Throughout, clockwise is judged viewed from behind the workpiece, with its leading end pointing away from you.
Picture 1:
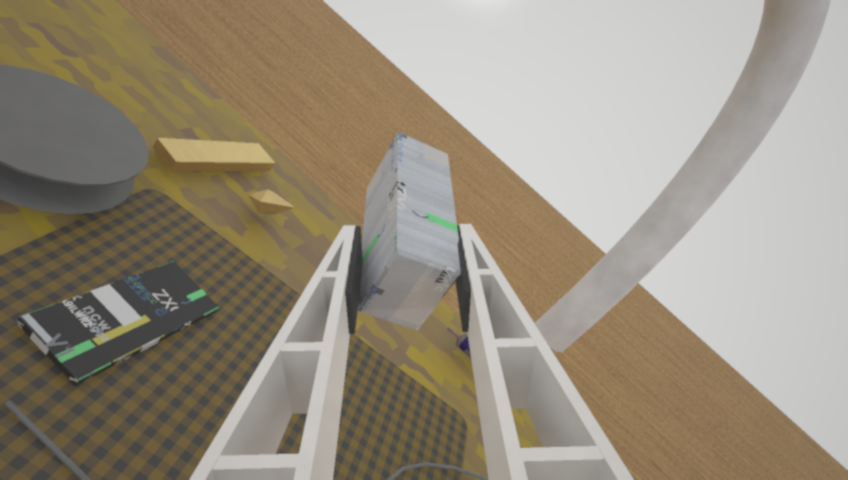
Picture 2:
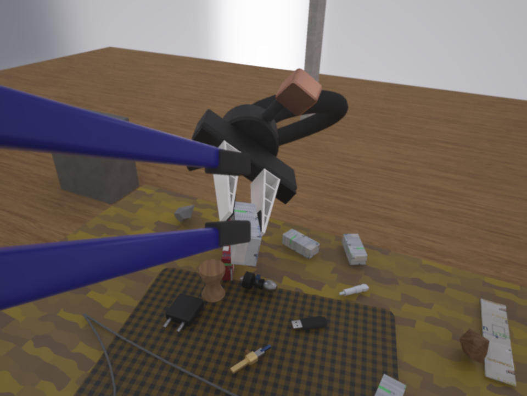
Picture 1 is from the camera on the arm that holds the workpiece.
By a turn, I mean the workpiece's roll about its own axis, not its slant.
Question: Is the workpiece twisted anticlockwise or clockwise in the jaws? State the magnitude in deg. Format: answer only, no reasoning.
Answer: 27° clockwise

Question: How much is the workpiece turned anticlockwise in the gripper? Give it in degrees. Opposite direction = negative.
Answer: -27

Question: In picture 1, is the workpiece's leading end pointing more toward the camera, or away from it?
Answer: away
